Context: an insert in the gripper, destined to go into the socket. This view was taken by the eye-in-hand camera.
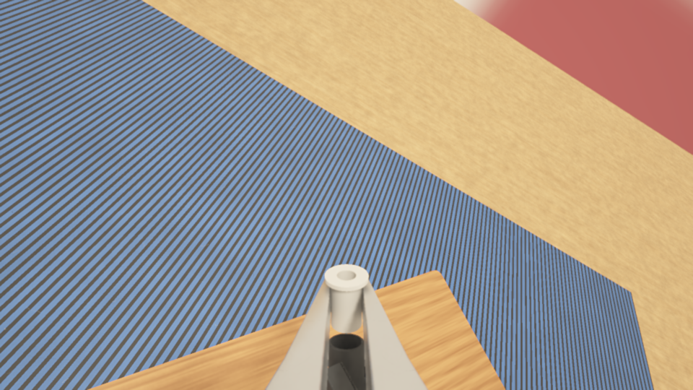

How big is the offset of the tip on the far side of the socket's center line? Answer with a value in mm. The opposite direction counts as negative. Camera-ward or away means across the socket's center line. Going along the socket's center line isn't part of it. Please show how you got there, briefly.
Tip at (346, 322), socket at (346, 341)
Gap along the axis ≈ 9.6 mm
Pushed straight in, it lands at (346, 341)
Its miss has a component of 0.0 px towards the camera
Scale that way ≈ 1.0 px/mm
Offset = 0.0 / 1.0 = 0.0 mm
So: 0.0
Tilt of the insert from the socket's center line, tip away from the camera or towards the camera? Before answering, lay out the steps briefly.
Tip at (346, 322)
20 mm back along its center line: (346, 287)
If it were straight, that would be at (346, 283)
The difference has a component of 3.1 px towards the camera
At about 0.73 px/mm, that's 3.1 / 0.73 = 4.2 mm
Its tail end leans asin(4.2 / 20) = 12° that way, so its tip points away from the camera
So: Away
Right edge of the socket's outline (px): (361, 341)
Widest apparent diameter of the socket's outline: 31 px
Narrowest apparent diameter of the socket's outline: 15 px
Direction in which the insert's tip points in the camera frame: [0.00, 0.95, 0.32]
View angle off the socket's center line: 62 deg
